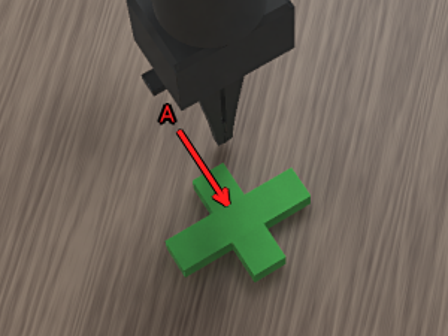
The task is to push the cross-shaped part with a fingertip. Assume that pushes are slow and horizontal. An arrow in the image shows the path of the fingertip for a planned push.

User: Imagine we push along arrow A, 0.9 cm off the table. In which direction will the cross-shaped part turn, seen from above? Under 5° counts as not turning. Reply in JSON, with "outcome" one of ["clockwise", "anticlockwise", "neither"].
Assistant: {"outcome": "neither"}
